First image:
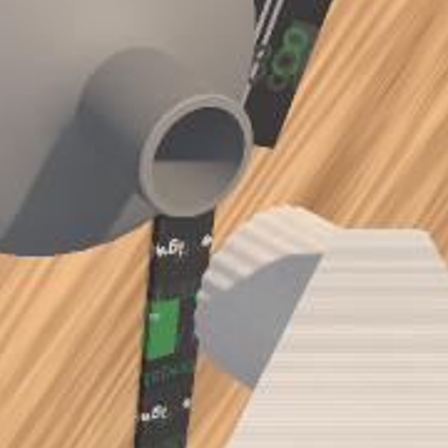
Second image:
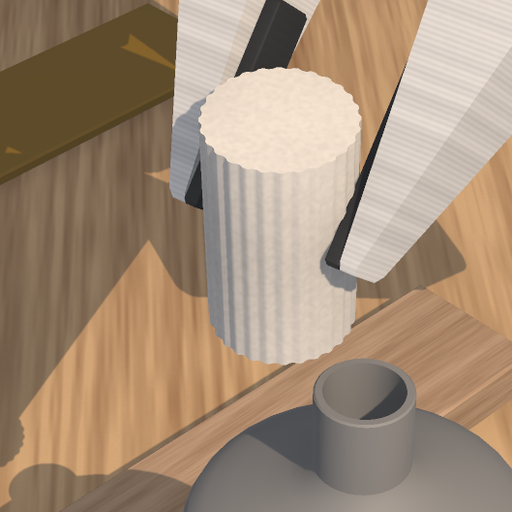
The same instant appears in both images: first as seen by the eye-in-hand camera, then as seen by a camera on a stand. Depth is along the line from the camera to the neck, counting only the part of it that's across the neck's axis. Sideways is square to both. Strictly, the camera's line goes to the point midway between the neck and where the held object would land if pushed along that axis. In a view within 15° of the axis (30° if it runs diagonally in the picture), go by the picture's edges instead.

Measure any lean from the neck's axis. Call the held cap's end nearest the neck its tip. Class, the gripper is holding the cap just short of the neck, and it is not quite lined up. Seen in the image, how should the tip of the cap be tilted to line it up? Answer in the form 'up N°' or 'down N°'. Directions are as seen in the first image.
up 7°
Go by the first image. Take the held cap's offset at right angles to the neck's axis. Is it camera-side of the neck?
No.
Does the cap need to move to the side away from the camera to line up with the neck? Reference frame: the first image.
No
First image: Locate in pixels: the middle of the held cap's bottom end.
(264, 290)
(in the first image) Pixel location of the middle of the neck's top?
(199, 159)
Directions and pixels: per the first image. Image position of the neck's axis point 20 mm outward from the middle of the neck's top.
(332, 260)
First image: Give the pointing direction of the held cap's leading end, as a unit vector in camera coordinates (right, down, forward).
[-0.73, -0.44, 0.52]
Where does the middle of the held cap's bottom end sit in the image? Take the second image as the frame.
(282, 310)
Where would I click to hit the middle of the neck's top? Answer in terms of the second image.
(364, 390)
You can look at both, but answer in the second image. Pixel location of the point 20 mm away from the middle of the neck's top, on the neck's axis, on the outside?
(369, 263)
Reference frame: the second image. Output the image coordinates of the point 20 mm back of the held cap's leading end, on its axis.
(281, 191)
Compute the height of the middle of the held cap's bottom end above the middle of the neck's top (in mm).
8 mm
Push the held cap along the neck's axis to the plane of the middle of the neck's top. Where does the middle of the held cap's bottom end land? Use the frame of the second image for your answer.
(282, 357)
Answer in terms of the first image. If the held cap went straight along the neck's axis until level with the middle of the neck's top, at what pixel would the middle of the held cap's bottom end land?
(220, 252)
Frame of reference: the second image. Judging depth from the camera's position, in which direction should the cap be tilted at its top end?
Away from the camera's position
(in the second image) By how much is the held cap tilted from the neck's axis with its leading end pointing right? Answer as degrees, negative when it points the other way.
0
